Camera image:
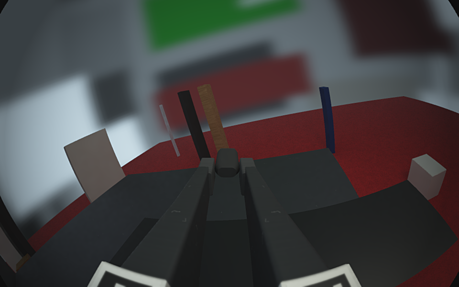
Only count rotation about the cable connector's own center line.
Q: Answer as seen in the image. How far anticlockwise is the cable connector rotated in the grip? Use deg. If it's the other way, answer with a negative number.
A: 0.0
